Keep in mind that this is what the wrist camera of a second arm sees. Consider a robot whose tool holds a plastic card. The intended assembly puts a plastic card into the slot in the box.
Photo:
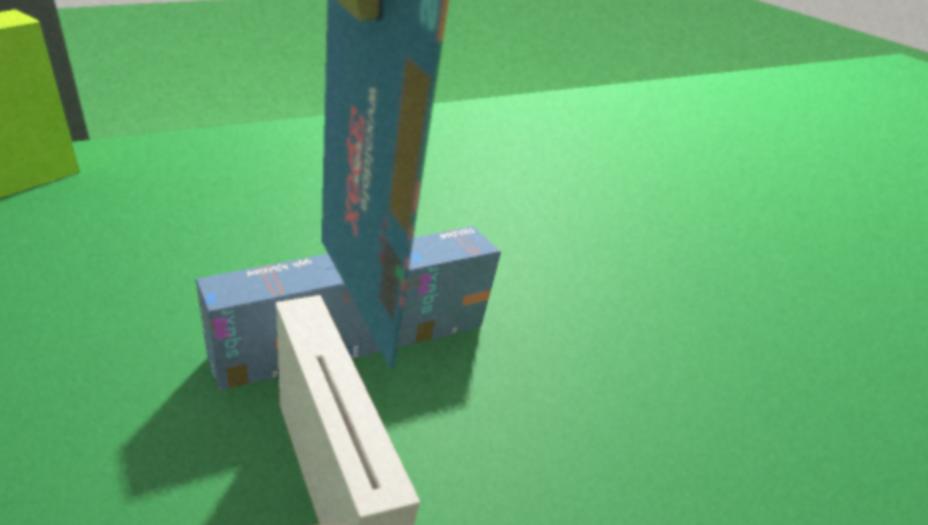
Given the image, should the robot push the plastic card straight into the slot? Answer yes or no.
Yes. It's lined up and straight, so slide it straight in.
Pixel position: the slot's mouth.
(344, 415)
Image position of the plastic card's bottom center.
(353, 297)
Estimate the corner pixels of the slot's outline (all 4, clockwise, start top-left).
(316, 357), (322, 356), (378, 486), (372, 487)
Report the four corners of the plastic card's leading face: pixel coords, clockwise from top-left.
(322, 244), (325, 244), (391, 365), (388, 365)
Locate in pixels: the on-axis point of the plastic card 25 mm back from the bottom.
(359, 205)
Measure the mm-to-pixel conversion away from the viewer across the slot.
2.5
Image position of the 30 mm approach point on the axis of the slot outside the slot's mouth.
(349, 339)
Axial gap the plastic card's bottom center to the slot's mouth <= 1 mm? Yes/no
No
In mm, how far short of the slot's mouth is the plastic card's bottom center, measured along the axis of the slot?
44.0 mm
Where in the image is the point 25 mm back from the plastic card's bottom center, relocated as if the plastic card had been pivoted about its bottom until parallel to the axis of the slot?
(359, 205)
